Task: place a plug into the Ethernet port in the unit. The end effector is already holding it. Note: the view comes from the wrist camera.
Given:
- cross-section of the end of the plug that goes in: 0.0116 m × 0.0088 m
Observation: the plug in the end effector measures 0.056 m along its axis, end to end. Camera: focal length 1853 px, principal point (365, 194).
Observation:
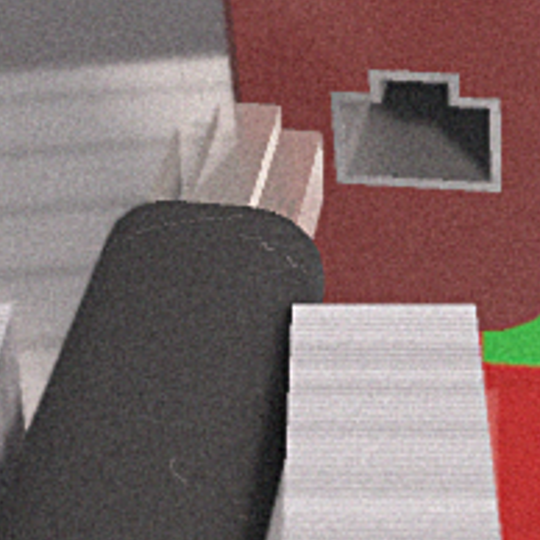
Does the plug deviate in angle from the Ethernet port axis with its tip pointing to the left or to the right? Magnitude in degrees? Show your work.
Tip at (251, 159)
30 mm back along its center line: (173, 402)
If it were straight, that would be at (149, 398)
The difference has a component of 24.1 px to the right
At about 14.85 px/mm, that's 24.1 / 14.85 = 1.6 mm
Its tail end leans asin(1.6 / 30) = 3° that way, so its tip points to the left
So: Left, 3 degrees
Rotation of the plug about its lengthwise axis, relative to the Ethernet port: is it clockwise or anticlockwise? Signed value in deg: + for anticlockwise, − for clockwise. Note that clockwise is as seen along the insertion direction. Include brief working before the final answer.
Across its tip, its midline runs from (180, 154) to (322, 165)
Matched to the Ethernet port, that would run from (181, 157) to (322, 161)
So it's rolled about 4° clockwise
So: -4
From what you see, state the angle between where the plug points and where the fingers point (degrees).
9 degrees
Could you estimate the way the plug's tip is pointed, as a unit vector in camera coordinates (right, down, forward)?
[0.13, -0.56, 0.82]
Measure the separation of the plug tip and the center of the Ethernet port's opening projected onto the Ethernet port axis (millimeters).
6.3 mm
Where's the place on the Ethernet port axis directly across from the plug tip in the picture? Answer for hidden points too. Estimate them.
(404, 183)
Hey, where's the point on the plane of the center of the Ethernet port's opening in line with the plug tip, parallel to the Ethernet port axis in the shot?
(269, 118)
